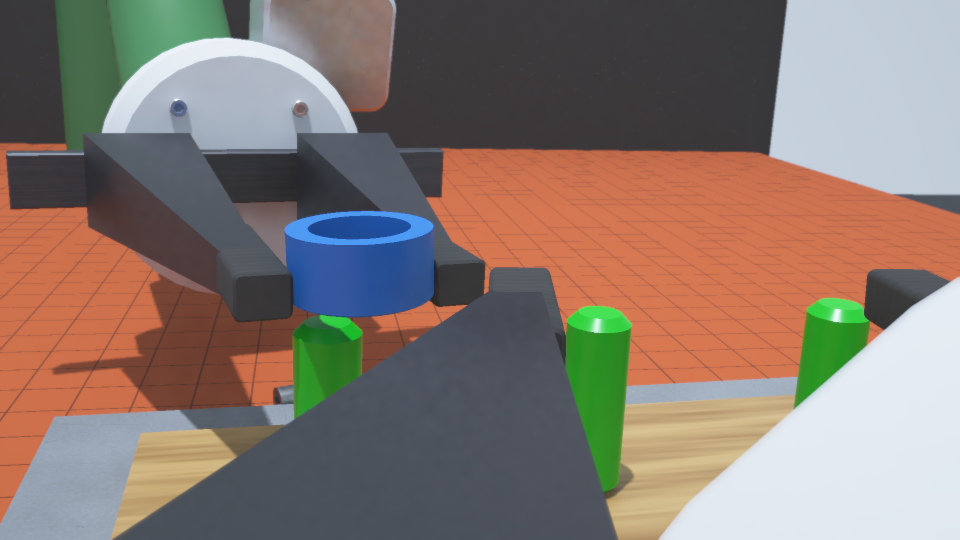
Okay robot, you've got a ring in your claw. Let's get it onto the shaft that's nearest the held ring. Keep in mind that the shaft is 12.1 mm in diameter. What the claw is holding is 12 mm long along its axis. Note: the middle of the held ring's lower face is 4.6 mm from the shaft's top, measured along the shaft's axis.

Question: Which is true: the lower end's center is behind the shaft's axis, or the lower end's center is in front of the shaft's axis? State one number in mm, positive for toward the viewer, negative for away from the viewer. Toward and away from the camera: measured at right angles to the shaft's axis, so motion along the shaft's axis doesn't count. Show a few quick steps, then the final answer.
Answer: Lower end at (361,294), shaft at (327,321)
Gap along the axis ≈ 4.6 mm
Pushed straight on, it lands at (361,319)
Its miss has a component of 2.0 px away from the viewer
Scale that way ≈ 1.78 px/mm
Offset = 2.0 / 1.78 = 1.1 mm
Answer: -1.1
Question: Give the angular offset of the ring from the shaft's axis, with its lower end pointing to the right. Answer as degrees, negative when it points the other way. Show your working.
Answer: Lower end at (361,294)
10 mm back along its center line: (360,239)
If it were straight, that would be at (362,239)
The difference has a component of 2.1 px to the left
At about 5.82 px/mm, that's 2.1 / 5.82 = 0.4 mm
Its upper end leans asin(0.4 / 10) = 2° that way, so its lower end points to the right
Answer: 2
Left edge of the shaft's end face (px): (304,322)
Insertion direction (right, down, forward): [-0.04, 0.97, 0.26]
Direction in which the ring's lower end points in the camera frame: [0.00, 0.96, 0.27]
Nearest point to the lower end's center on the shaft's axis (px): (327,296)
